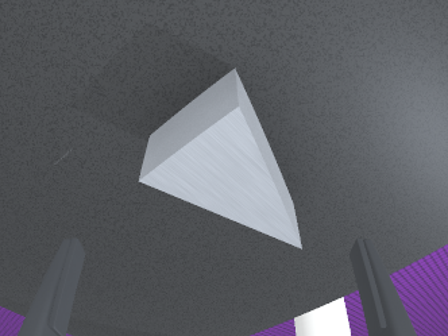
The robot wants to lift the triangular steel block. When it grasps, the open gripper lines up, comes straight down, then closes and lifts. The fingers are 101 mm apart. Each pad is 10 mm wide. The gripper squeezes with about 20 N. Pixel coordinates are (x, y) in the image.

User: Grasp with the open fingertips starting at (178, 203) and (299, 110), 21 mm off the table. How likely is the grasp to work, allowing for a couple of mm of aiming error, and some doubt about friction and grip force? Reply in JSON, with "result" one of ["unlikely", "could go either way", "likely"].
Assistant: {"result": "could go either way"}
